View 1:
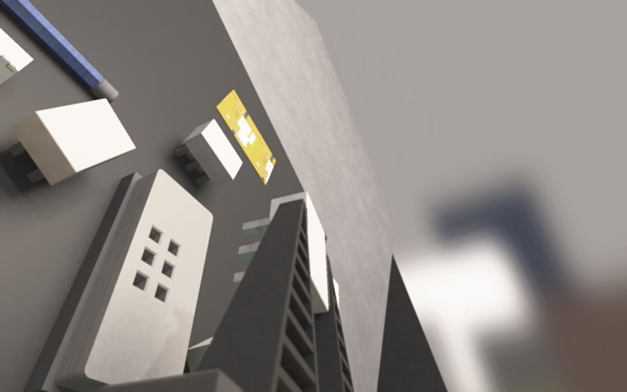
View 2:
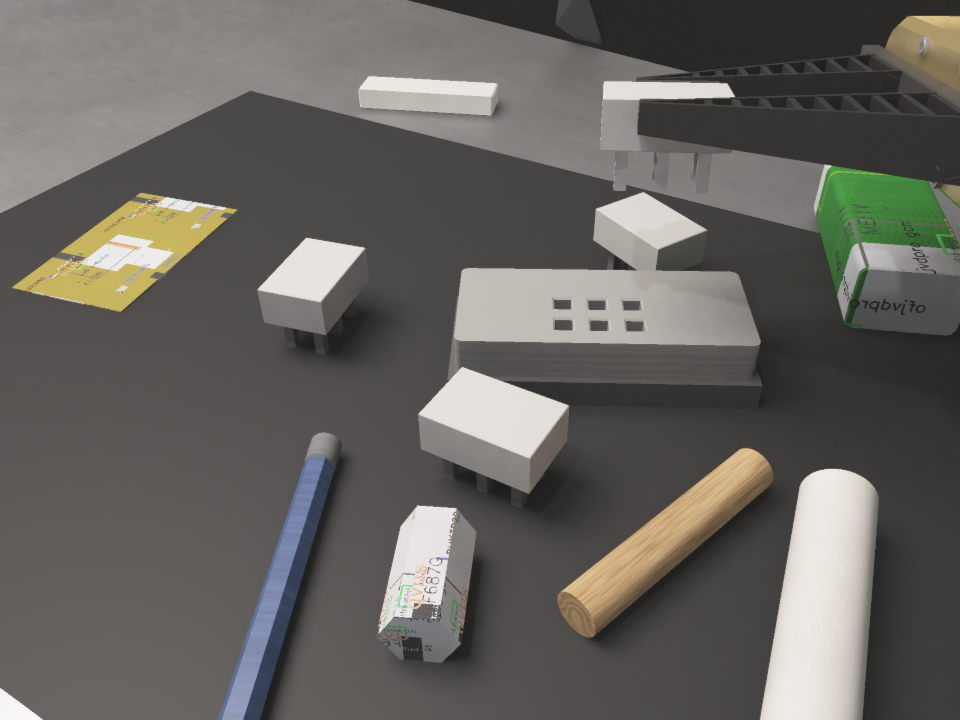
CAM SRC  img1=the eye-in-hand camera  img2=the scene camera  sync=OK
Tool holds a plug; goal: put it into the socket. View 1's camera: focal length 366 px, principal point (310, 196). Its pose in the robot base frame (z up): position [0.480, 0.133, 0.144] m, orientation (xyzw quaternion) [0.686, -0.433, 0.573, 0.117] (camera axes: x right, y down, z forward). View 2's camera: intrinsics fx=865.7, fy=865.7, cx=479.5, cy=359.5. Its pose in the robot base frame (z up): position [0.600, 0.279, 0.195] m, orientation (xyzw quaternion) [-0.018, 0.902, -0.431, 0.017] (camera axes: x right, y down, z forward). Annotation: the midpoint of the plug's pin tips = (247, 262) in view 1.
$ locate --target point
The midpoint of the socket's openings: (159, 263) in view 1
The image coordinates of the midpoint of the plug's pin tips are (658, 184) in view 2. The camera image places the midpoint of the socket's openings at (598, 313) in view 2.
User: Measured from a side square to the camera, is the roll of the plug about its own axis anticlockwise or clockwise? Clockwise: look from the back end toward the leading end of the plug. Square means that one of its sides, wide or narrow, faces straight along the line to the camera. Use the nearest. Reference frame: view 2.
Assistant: Anticlockwise
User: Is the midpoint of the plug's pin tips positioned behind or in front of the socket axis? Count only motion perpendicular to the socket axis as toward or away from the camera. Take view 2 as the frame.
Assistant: Behind
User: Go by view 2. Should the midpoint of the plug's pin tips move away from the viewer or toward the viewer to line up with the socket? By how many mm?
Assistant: Toward, 3.1 mm
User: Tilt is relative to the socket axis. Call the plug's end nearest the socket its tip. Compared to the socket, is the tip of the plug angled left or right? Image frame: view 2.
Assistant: Right.
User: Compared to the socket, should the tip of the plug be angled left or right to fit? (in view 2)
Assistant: Left.
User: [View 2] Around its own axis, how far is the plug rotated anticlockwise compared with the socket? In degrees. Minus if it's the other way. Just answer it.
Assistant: -5
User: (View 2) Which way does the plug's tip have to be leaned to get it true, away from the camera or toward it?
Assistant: Away
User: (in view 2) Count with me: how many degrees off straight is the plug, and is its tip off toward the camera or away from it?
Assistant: 10 degrees, toward the camera.
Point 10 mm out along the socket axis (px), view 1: (176, 257)
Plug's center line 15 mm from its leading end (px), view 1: (284, 255)
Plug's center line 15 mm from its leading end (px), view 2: (663, 135)
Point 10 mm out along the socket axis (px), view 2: (600, 289)
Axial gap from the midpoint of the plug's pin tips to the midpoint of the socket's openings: 48.4 mm
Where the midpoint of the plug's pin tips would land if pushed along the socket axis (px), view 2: (642, 312)
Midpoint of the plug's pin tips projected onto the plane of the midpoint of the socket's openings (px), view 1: (152, 294)
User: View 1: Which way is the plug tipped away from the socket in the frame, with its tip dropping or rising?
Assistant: rising
